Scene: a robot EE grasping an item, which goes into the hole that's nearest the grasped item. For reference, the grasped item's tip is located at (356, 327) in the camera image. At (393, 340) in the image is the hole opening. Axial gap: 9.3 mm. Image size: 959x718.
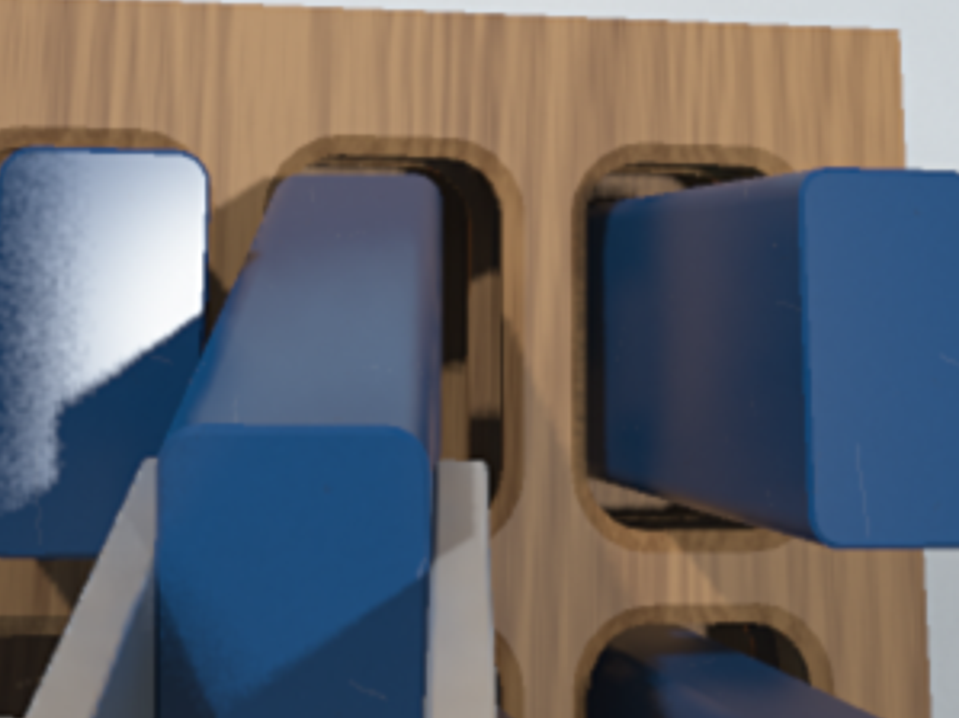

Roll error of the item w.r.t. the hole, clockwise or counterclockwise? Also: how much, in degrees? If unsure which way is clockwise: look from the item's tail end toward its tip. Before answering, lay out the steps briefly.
Across its tip, its midline runs from (276, 327) to (436, 327)
Matched to the hole, that would run from (276, 324) to (436, 330)
So it's rolled about 2° counterclockwise
=> Counterclockwise, 2°
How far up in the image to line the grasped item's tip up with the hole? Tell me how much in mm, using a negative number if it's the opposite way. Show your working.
Tip at (356, 327), hole at (393, 340)
Gap along the axis ≈ 9.3 mm
Pushed straight in, it lands at (341, 326)
Its miss has a component of 14.3 px up in the image
Scale that way ≈ 9.98 px/mm
Offset = 14.3 / 9.98 = 1.4 mm
=> -1.4
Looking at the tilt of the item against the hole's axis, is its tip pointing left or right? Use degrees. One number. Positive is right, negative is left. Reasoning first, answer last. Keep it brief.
Tip at (356, 327)
50 mm back along its center line: (325, 496)
If it were straight, that would be at (462, 334)
The difference has a component of 129.8 px left
At about 12.73 px/mm, that's 129.8 / 12.73 = 10.2 mm
Its tail end leans asin(10.2 / 50) = 12° that way, so its tip points right
=> 12
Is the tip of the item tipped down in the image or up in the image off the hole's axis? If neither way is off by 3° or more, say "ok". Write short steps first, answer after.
Tip at (356, 327)
50 mm back along its center line: (325, 496)
If it were straight, that would be at (462, 334)
The difference has a component of 162.0 px down in the image
At about 13.62 px/mm, that's 162.0 / 13.62 = 11.9 mm
Its tail end leans asin(11.9 / 50) = 14° that way, so its tip points up in the image
=> Up
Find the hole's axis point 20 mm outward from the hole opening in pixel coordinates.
(431, 344)
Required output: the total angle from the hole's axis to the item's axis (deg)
18°
